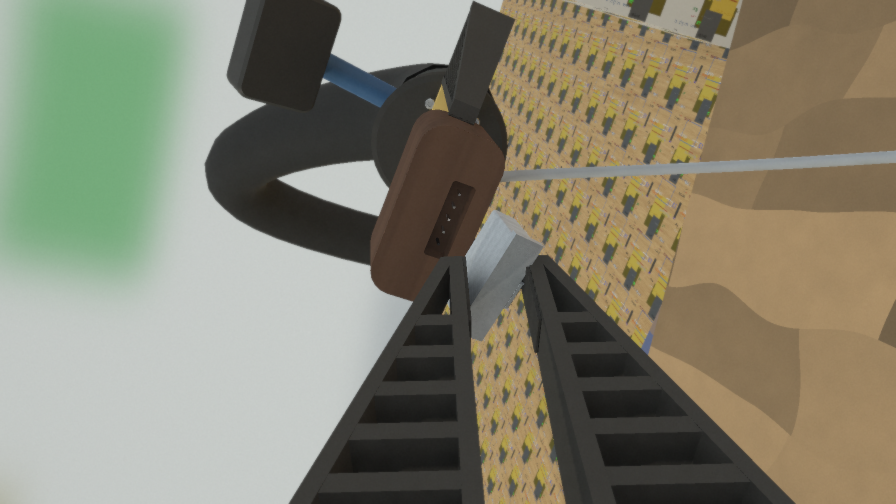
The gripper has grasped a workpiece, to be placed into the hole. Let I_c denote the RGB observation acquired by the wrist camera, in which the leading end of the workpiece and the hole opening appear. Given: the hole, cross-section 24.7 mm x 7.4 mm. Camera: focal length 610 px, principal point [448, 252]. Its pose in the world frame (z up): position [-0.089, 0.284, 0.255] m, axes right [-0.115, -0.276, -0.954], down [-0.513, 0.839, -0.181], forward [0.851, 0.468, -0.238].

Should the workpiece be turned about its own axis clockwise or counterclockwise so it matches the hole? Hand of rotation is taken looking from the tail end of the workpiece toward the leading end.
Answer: Counterclockwise
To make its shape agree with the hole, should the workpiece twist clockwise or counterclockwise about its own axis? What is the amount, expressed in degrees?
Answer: 7 deg counterclockwise
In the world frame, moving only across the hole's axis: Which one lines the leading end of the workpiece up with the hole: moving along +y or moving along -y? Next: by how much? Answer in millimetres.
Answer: 6.4 mm +y
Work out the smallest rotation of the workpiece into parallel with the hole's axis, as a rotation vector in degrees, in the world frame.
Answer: [-1, 8, 2]
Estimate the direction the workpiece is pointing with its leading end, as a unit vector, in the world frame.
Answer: [0.99, 0.09, 0.09]
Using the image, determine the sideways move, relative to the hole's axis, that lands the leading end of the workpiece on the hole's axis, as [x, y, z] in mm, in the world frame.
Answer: [-0.8, 6.4, 0.6]
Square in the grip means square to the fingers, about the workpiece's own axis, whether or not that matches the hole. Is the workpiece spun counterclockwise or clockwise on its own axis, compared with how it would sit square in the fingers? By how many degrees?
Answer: 31 deg clockwise
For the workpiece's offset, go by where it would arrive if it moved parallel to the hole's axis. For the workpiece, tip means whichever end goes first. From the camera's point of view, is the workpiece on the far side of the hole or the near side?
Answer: The near side
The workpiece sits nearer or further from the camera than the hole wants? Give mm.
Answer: Nearer, 5.0 mm.
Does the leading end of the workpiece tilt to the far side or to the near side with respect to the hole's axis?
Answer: Near side
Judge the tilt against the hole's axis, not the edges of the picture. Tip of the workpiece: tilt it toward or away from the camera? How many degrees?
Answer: Away, 6°
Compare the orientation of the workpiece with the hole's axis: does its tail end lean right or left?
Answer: Right
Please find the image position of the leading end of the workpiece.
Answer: [478, 256]
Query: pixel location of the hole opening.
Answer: [449, 221]
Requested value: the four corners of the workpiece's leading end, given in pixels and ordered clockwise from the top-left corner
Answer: [493, 208], [517, 219], [465, 302], [441, 293]
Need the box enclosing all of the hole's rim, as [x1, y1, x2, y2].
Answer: [422, 179, 476, 261]
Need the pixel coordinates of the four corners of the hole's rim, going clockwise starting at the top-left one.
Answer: [453, 179], [476, 188], [445, 261], [422, 253]
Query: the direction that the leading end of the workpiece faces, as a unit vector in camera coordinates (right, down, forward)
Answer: [-0.23, -0.45, 0.87]
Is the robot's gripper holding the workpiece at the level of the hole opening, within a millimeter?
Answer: No
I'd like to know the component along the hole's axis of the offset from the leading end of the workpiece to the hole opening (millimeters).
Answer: 41.2
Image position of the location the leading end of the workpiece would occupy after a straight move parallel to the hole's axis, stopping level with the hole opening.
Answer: [457, 202]
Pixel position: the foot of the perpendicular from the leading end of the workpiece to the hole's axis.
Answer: [468, 280]
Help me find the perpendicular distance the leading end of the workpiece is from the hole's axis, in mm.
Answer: 6.5
